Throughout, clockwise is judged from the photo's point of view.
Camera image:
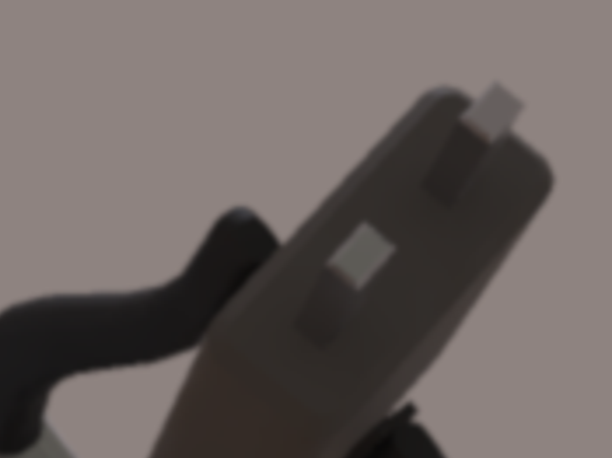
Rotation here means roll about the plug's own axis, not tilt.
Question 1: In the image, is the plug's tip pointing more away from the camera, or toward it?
Toward
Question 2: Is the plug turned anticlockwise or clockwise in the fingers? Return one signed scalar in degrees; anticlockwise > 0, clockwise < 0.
12.0
